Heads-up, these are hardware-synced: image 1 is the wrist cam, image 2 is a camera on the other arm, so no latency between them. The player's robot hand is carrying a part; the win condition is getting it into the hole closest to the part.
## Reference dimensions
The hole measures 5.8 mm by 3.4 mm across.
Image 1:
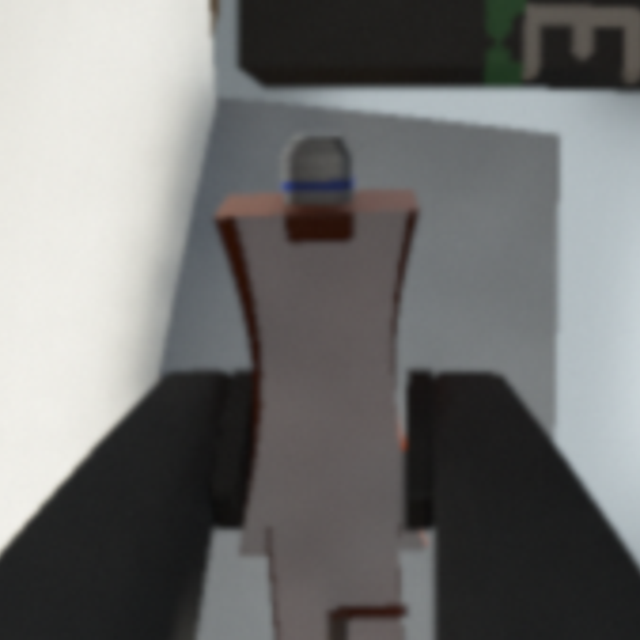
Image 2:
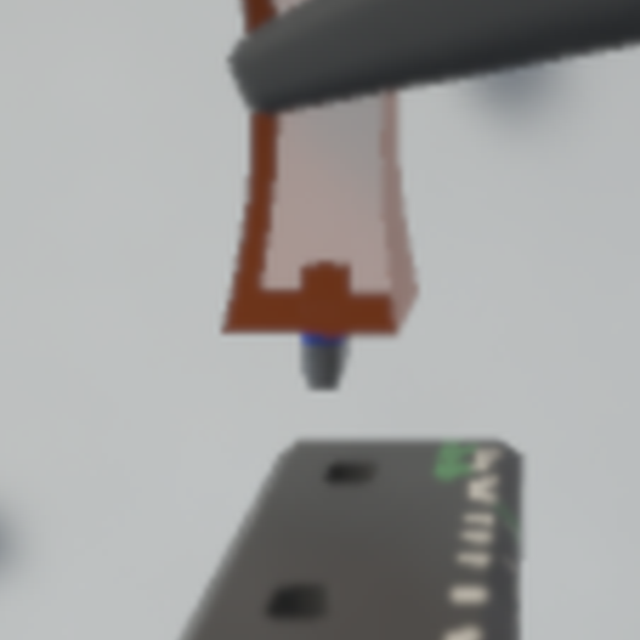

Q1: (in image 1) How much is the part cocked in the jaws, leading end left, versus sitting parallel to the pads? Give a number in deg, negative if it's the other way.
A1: 1

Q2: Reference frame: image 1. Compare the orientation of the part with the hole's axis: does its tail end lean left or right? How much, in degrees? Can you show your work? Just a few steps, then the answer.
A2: Leading end at [316, 135]
30 mm back along its center line: [331, 494]
If it were straight, that would be at [323, 491]
The difference has a component of 7.7 px right
At about 11.78 px/mm, that's 7.7 / 11.78 = 0.7 mm
Its tail end leans asin(0.7 / 30) = 1° that way, so its leading end points left
=> Right, 1°

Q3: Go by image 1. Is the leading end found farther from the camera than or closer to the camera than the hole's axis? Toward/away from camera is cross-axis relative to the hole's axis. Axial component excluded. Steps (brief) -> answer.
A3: Image 1: leading end at [316, 135], hole at [398, 77]
Image 2: leading end at [324, 384], hole at [350, 472]
Let g be the gap along the axis, d the offset away from image 1's camera, and s the offset to the right in image 1
s ≈ -6.2 mm
In image 1 it looks 4.5 mm out along the axis: 1.0 g - 0.07 d = 4.5
In image 2 it looks -1.7 mm across the axis (right is positive): -0.99 d - 0.13 s = -1.7
Solving: g = 4.7 mm, d = 2.5 mm
=> Farther

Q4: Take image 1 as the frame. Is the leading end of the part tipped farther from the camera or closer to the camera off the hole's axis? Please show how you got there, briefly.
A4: Leading end at [316, 135]
30 mm back along its center line: [331, 494]
If it were straight, that would be at [323, 491]
The difference has a component of 3.9 px closer to the camera
At about 4.82 px/mm, that's 3.9 / 4.82 = 0.8 mm
Its tail end leans asin(0.8 / 30) = 2° that way, so its leading end points farther from the camera
=> Farther

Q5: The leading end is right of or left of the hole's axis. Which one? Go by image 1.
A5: Left

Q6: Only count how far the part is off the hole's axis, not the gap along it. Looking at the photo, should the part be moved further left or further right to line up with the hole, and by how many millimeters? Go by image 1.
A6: Further right, 6.2 mm
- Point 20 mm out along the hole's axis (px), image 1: [397, 332]
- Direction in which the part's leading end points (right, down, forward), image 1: [-0.01, -0.95, -0.32]
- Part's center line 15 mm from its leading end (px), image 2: [327, 171]
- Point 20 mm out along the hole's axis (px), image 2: [347, 175]
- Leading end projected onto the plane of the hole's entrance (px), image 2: [326, 448]
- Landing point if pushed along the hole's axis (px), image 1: [316, 76]
